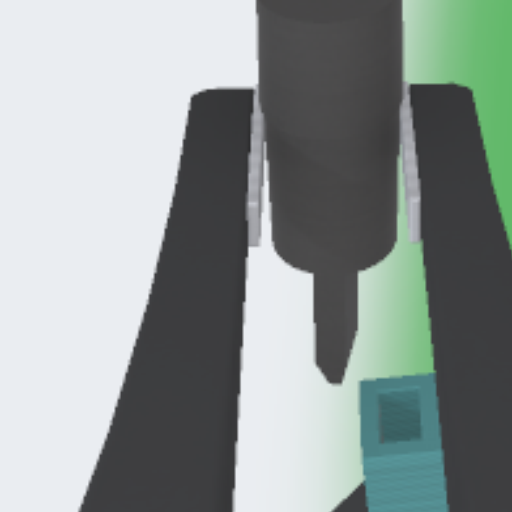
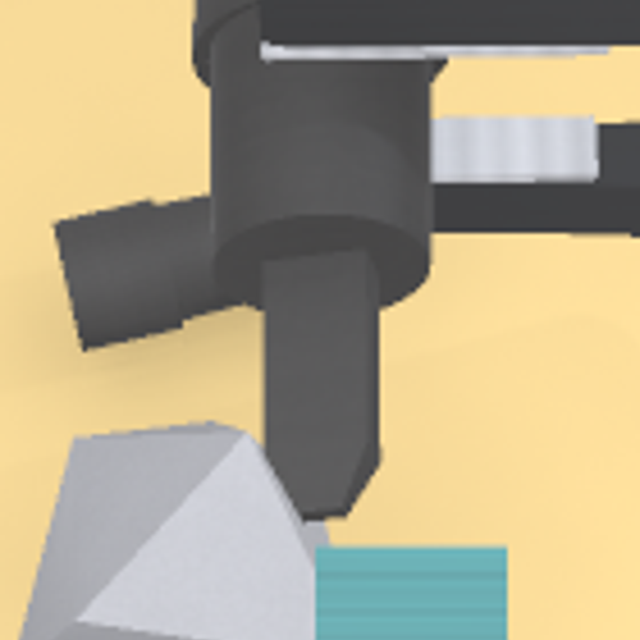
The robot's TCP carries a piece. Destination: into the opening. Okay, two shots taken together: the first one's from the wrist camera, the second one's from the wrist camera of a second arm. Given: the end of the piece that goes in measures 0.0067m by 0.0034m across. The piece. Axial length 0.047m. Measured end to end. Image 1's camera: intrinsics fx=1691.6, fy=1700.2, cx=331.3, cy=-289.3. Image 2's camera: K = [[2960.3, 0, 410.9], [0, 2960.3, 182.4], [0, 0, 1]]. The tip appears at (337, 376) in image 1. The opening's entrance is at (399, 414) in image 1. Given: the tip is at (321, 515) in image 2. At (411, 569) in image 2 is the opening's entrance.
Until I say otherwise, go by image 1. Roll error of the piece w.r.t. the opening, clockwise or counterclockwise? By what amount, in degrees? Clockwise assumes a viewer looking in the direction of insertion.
12° clockwise
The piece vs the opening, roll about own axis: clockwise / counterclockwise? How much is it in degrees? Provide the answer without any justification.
12° clockwise
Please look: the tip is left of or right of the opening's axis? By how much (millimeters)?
6.1 mm left
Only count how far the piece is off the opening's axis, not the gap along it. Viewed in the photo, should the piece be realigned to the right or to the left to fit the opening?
Right
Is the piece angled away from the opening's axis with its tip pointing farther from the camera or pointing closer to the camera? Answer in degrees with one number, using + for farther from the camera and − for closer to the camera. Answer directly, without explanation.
-1
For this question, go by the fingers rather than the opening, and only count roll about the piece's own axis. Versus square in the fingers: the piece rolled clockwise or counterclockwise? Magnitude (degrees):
12° clockwise
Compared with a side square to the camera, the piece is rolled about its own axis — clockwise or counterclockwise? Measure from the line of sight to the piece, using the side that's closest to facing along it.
Clockwise
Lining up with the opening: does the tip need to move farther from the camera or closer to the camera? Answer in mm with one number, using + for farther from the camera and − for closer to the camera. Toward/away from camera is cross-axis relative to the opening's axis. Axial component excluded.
-5.8
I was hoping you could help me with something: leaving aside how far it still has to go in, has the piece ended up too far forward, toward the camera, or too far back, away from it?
back
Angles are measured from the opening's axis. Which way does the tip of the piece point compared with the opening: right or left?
Left
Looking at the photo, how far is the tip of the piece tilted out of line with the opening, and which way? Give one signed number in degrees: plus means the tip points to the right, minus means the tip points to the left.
-5°
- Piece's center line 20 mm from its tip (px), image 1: (334, 215)
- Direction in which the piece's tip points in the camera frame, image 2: [0.02, 0.85, -0.53]
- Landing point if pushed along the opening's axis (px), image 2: (321, 533)
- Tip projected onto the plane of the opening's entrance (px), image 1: (338, 385)
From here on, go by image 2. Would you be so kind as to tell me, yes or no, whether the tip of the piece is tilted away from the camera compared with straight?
No
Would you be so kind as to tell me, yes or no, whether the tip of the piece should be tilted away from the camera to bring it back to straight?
Yes
